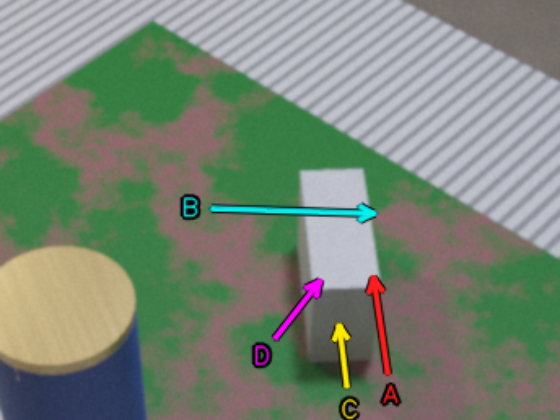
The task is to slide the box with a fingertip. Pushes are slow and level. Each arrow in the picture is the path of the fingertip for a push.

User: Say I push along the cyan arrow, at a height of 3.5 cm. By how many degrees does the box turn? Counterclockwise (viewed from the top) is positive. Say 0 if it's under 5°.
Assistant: -62

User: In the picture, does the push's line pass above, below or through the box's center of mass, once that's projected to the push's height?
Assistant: Above it

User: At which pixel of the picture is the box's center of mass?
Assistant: (336, 264)

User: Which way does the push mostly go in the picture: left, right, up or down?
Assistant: right

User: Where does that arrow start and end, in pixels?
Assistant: From (212, 208) to (373, 213)
